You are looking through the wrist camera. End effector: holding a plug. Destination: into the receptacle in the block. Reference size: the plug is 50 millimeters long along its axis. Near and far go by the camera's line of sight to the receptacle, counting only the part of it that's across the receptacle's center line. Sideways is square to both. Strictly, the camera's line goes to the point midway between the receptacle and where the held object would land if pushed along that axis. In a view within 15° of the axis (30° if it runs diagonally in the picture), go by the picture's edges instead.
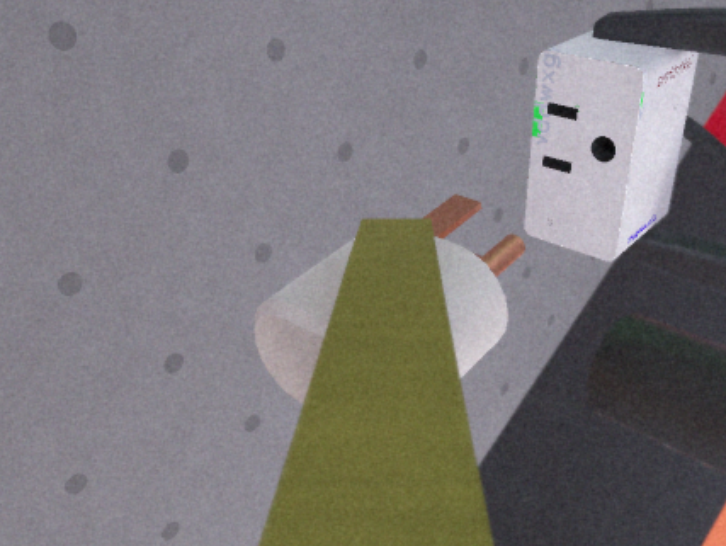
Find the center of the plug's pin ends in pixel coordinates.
[491, 235]
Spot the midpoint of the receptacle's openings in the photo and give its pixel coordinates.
[579, 143]
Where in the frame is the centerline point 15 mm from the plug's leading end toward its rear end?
[447, 271]
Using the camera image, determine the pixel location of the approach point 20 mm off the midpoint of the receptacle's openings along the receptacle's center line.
[534, 171]
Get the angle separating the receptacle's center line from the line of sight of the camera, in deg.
32°
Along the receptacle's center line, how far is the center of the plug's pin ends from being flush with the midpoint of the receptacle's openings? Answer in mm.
36 mm
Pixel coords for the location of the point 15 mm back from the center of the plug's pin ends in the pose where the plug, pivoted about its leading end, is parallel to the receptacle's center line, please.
[447, 264]
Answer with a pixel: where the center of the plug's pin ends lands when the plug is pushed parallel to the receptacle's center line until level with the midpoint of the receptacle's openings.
[577, 177]
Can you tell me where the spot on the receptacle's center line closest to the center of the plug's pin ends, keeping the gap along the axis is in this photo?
[491, 197]
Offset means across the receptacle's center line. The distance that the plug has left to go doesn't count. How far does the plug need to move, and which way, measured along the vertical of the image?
6 mm toward the top
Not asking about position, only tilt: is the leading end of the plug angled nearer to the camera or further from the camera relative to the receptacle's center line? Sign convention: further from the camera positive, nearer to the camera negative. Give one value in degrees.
-4
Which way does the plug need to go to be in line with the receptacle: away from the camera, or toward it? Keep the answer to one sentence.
It needs to go toward the camera.
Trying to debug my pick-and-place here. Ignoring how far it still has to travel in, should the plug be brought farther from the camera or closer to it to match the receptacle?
Closer
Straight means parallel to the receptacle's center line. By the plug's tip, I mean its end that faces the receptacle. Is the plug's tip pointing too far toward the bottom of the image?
No
